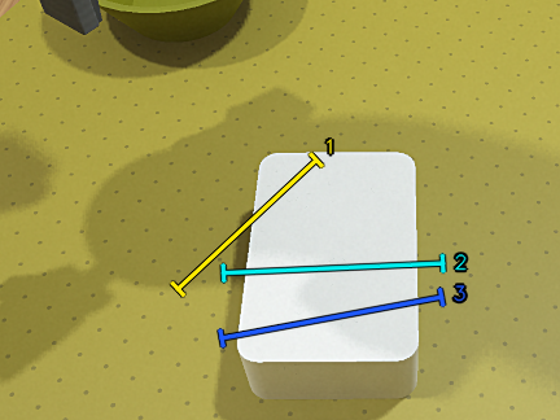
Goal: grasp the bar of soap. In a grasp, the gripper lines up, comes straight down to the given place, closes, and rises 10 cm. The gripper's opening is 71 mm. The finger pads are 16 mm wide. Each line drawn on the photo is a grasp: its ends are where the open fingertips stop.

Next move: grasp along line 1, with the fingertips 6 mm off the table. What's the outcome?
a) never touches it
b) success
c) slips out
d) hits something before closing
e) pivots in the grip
c
